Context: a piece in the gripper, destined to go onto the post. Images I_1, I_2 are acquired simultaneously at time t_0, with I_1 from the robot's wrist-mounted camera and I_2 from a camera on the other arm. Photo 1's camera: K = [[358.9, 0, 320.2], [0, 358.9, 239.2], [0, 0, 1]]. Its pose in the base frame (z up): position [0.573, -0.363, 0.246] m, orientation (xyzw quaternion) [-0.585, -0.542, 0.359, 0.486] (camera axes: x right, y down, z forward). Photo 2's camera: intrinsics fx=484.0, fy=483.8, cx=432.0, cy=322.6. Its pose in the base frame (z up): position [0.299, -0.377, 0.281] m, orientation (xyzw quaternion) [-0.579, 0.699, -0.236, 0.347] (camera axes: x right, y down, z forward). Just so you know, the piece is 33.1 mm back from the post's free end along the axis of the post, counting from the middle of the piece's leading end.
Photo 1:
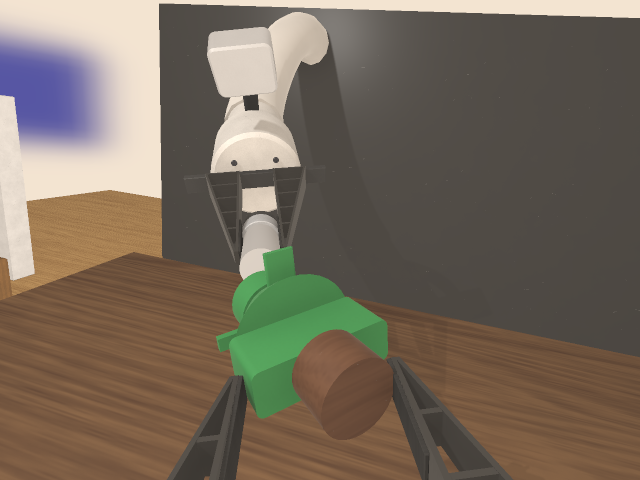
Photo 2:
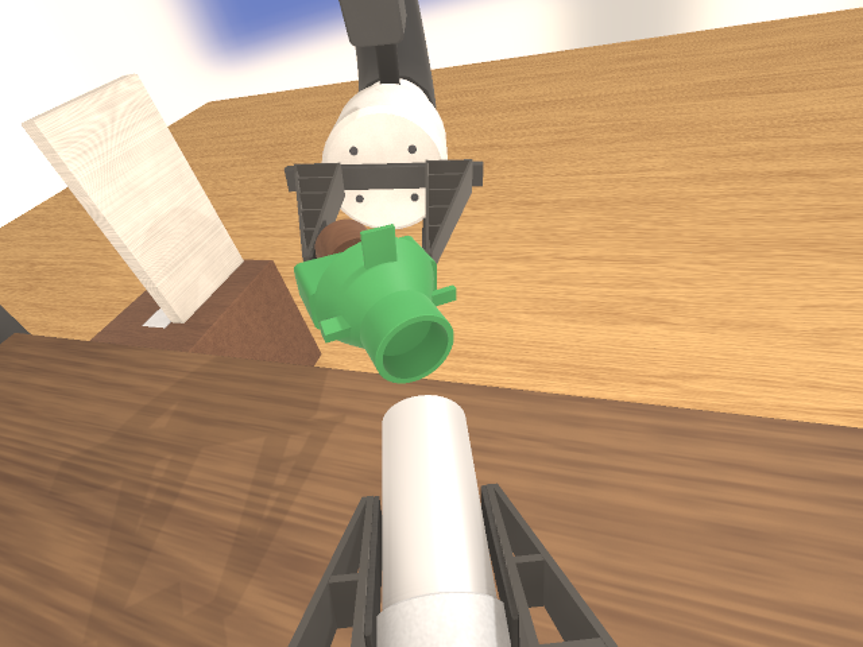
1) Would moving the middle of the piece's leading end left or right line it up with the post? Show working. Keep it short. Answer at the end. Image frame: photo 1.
Leading end at [262, 299], post at [261, 268]
Gap along the axis ≈ 33.1 mm
Pushed straight on, it lands at [262, 272]
Its miss has a component of 1.4 px right
Scale that way ≈ 1.82 px/mm
Offset = 1.4 / 1.82 = 0.8 mm
So: left

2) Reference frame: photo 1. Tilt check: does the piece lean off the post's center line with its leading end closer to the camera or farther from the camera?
farther

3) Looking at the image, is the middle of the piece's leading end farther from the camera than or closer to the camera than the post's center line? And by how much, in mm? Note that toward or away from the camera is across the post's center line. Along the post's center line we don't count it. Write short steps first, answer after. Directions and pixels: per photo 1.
Photo 1: leading end at [262, 299], post at [261, 268]
Photo 2: leading end at [416, 350], post at [424, 423]
Let g be the gap along the axis, d the offset away from photo 1's camera, and s the offset to the right in photo 1
s ≈ 0.7 mm
In photo 1 it looks 14.7 mm out along the axis: 0.38 g + 0.93 d = 14.7
In photo 2 it looks 24.2 mm out along the axis: 0.78 g - 0.62 d - 0.07 s = 24.2
Solving: g = 33.0 mm, d = 2.3 mm
So: 2.3 mm farther

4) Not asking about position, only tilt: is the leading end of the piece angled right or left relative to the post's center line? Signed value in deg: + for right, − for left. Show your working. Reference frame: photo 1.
Leading end at [262, 299]
50 mm back along its center line: [314, 352]
If it were straight, that would be at [262, 367]
The difference has a component of 52.3 px right
At about 2.88 px/mm, that's 52.3 / 2.88 = 18.2 mm
Its tail end leans asin(18.2 / 50) = 21° that way, so its leading end points left
So: -21
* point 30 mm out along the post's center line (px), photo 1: [260, 292]
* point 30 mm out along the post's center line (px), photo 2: [417, 351]
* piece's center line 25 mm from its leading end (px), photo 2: [388, 310]
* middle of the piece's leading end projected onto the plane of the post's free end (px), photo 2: [422, 429]

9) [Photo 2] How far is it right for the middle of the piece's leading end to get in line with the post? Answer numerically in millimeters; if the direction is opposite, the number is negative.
+0.5
